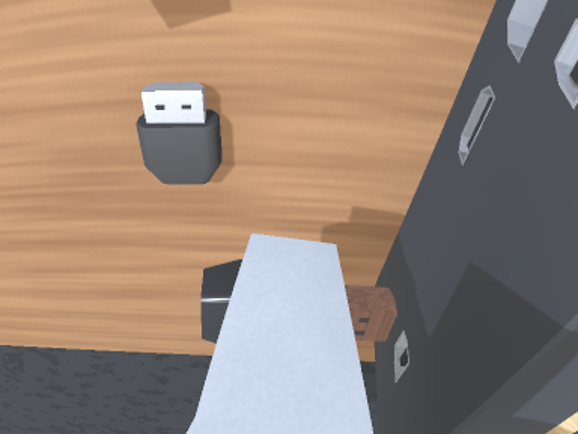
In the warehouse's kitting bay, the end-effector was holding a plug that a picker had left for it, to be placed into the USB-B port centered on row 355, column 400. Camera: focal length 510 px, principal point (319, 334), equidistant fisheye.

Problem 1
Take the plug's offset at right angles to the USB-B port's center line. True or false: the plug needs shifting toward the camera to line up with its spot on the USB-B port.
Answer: False
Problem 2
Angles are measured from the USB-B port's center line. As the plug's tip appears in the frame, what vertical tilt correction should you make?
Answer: Tip tilted down
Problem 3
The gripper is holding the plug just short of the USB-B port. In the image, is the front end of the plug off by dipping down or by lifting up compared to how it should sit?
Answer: up
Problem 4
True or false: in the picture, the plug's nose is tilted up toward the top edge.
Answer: True
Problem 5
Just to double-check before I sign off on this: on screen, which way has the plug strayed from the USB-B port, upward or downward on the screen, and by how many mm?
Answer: Upward, 8.4 mm
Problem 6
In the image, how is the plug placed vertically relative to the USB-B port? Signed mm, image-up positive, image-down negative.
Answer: +8.4 mm
